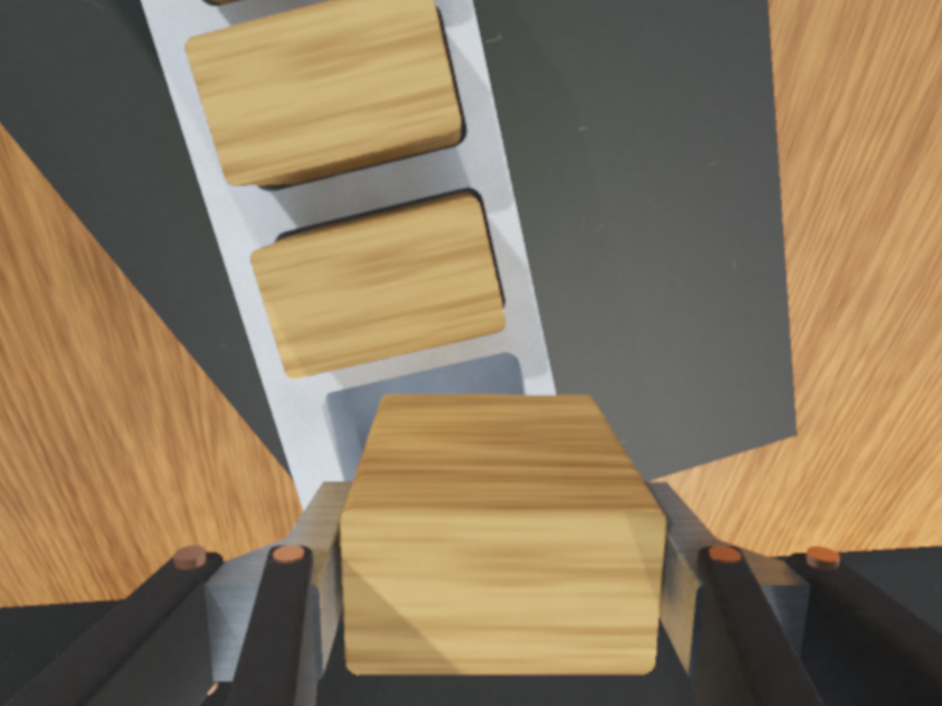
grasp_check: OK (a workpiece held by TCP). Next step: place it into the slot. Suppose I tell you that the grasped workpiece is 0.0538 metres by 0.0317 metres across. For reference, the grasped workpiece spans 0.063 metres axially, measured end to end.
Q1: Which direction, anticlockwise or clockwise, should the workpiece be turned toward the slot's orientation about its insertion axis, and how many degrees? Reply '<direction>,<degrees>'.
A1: anticlockwise,14
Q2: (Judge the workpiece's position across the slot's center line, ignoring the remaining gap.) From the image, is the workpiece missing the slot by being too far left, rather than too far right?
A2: No
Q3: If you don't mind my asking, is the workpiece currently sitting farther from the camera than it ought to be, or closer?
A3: closer
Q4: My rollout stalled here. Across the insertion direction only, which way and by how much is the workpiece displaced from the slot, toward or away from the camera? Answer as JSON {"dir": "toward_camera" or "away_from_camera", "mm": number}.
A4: {"dir": "toward_camera", "mm": 1.7}
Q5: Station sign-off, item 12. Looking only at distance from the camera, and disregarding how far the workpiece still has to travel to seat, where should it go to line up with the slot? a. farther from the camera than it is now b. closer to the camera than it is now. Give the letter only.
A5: a
